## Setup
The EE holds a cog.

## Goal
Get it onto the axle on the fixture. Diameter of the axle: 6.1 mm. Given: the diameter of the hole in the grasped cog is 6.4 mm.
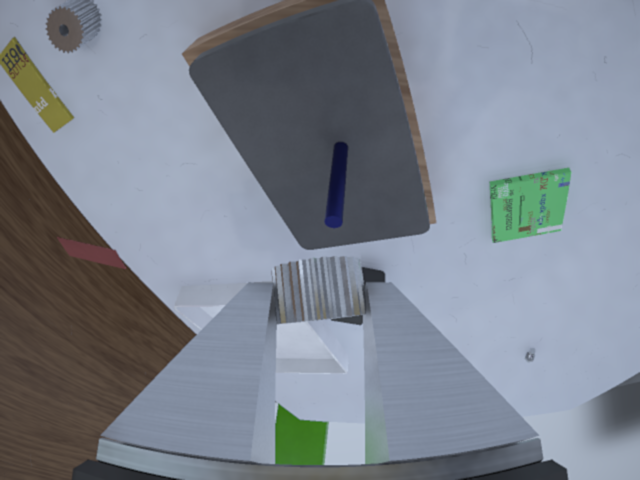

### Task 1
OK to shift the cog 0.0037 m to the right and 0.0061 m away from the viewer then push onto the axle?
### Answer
Not yet. Swing the cog's tail end 13.3° to the left and 23.8° toward the viewer, pivoting on its leading end. Then make that move, and push it straight on.

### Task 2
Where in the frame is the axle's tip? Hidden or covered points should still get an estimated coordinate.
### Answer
[333, 222]

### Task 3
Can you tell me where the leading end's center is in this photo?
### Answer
[315, 265]

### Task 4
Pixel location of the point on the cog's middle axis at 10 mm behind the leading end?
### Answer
[320, 301]

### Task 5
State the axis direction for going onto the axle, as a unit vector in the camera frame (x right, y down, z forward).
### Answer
[0.10, -0.79, 0.61]

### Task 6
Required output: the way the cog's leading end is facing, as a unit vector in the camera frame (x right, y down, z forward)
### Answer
[-0.11, -0.97, 0.23]

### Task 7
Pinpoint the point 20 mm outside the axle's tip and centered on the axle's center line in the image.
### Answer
[328, 273]

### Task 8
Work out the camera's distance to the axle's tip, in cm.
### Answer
11.5 cm

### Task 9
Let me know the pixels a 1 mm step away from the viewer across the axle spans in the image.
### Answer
2.0

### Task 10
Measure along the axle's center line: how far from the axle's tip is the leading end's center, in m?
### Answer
0.0216 m

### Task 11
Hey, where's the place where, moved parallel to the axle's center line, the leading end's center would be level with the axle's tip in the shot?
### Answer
[323, 208]

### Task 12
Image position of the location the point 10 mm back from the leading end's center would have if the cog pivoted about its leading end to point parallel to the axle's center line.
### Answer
[311, 297]

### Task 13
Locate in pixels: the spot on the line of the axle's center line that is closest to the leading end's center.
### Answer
[327, 278]
